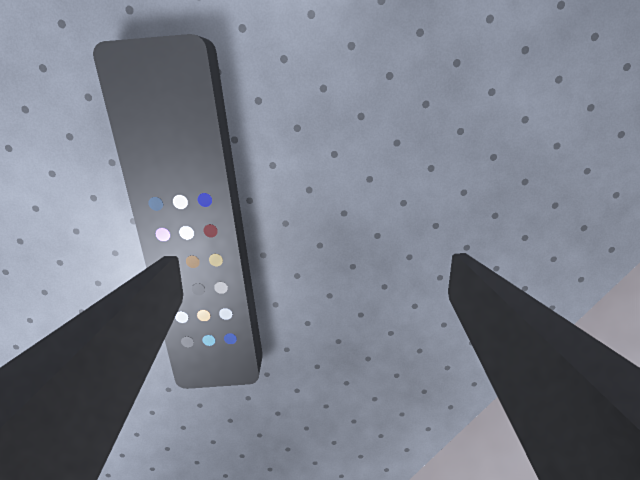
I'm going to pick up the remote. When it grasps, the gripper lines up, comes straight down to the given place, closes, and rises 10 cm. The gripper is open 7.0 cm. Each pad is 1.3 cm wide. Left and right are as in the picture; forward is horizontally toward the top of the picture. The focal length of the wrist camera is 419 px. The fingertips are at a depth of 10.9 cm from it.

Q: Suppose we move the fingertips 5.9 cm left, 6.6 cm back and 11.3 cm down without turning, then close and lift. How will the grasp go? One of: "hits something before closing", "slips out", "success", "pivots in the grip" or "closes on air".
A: success

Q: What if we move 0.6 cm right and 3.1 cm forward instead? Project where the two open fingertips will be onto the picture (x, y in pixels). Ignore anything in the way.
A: [191, 158] and [490, 156]

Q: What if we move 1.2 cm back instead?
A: [186, 316] and [445, 313]

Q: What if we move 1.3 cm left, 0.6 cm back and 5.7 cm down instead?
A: [191, 224] and [370, 223]

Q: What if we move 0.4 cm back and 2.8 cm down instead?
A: [207, 248] and [423, 246]
